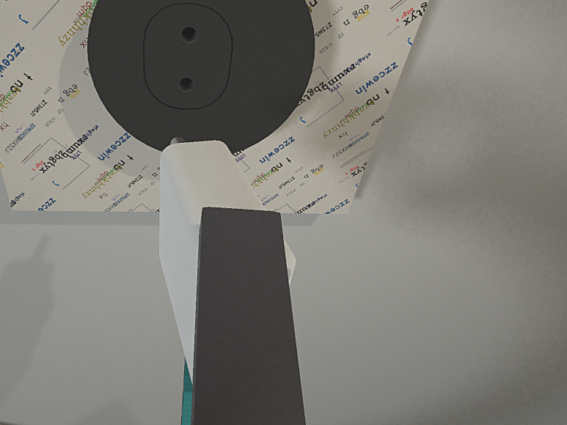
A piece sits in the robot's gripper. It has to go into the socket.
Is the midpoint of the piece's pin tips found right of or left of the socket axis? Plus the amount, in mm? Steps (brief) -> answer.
Leading end at [176, 169], socket at [187, 60]
Gap along the axis ≈ 44.2 mm
Pushed straight in, it lands at [175, 104]
Its miss has a component of 14.1 px left
Scale that way ≈ 2.63 px/mm
Offset = 14.1 / 2.63 = 5.4 mm
Answer: left, 5.4 mm

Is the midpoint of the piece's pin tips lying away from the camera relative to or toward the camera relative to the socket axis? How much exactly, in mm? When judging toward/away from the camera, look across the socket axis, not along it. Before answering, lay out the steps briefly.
Leading end at [176, 169], socket at [187, 60]
Gap along the axis ≈ 44.2 mm
Pushed straight in, it lands at [175, 104]
Its miss has a component of 42.9 px away from the camera
Scale that way ≈ 2.46 px/mm
Offset = 42.9 / 2.46 = 17.4 mm
Answer: away, 17.4 mm

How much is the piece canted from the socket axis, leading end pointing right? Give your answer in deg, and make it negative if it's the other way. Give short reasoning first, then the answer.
Leading end at [176, 169]
20 mm back along its center line: [192, 210]
If it were straight, that would be at [177, 212]
The difference has a component of 15.7 px right
At about 3.74 px/mm, that's 15.7 / 3.74 = 4.2 mm
Its back end leans asin(4.2 / 20) = 12° that way, so its leading end points left
Answer: -12

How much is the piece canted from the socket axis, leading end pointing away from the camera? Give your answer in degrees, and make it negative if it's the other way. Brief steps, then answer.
If it were straight, the piece would be seen about 36° from end-on
It's seen about 36° from end-on
Its back end leans 36 - 36 = 0°
Answer: 0

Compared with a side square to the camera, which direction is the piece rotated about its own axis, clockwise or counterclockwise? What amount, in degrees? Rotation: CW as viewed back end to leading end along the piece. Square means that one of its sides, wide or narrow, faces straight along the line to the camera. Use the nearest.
clockwise, 19°
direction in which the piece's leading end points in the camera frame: [-0.30, -0.57, 0.77]
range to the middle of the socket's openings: 15.6 cm
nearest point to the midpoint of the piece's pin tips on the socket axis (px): [192, 118]
